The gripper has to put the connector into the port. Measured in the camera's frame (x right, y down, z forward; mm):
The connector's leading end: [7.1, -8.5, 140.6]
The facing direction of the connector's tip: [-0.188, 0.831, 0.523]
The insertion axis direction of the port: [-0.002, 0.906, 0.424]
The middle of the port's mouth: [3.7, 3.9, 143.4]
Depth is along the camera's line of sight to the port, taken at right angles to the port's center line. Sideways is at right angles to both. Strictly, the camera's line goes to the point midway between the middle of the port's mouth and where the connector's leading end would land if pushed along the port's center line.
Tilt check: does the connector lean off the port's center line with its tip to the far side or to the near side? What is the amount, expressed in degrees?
7° to the far side
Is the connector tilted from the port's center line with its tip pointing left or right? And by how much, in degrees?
11° left
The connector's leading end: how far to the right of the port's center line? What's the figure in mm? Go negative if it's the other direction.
3.3
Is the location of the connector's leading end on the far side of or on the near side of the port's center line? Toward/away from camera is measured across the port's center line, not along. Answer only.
far side
